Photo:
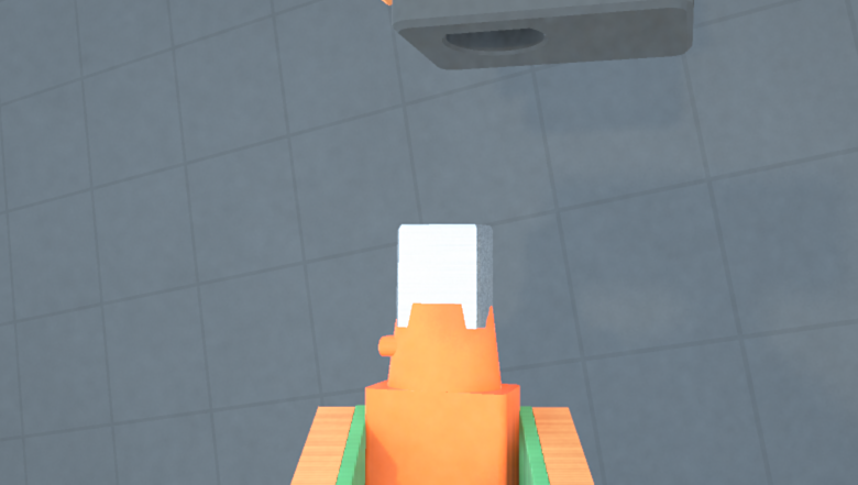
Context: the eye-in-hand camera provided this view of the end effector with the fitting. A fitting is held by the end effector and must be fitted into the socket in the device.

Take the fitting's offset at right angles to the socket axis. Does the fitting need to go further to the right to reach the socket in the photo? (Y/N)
Y
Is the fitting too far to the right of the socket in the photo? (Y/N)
N
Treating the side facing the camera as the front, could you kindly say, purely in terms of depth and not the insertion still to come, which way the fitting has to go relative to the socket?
Toward the back
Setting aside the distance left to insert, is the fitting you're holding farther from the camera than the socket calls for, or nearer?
Nearer
